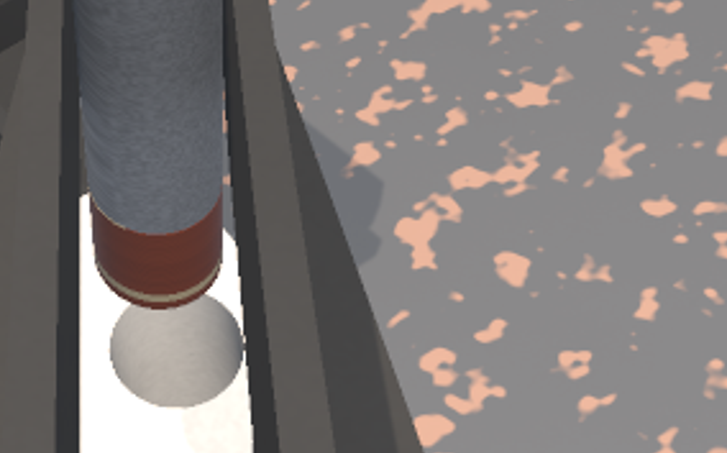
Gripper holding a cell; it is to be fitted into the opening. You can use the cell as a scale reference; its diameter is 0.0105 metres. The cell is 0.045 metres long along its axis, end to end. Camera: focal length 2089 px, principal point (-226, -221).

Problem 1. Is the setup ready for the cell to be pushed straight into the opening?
No. Tilt the cell's back end 5 degrees left, pivoting on its tip. Then slide it straight in.
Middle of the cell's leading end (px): (158, 255)
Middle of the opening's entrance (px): (176, 346)
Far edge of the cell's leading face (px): (146, 203)
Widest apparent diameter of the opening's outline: 135 px
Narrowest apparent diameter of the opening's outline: 120 px
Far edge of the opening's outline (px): (163, 288)
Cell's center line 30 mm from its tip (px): (148, 35)
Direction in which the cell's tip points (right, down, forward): [0.15, 0.69, 0.71]
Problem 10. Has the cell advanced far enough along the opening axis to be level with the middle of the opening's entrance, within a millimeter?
No
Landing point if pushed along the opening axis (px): (178, 345)
